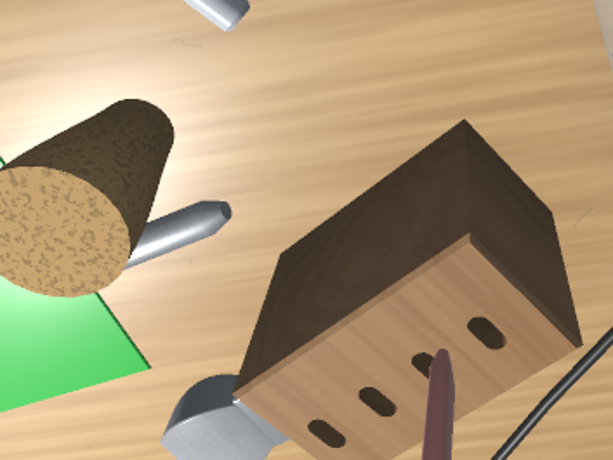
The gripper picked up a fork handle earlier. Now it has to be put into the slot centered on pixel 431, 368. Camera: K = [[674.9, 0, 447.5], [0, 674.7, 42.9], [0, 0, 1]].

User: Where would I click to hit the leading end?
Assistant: [444, 359]
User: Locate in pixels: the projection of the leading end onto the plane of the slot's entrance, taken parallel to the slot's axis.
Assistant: [444, 326]
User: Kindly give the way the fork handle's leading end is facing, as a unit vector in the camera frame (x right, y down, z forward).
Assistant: [0.06, -0.39, 0.92]
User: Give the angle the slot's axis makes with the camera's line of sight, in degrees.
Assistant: 48°
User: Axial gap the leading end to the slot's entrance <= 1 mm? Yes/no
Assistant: No
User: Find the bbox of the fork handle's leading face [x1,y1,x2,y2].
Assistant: [437, 348, 451, 369]
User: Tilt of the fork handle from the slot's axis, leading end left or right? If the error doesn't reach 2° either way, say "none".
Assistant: Right
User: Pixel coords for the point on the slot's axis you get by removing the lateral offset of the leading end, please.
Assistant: [430, 402]
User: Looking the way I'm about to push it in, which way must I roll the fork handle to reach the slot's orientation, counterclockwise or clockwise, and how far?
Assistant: Counterclockwise, 30°.
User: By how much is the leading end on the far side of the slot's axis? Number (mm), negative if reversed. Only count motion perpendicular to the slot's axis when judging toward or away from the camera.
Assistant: -11
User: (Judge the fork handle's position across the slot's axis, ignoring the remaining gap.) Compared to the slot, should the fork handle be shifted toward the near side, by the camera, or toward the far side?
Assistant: Toward the far side, 11 mm.
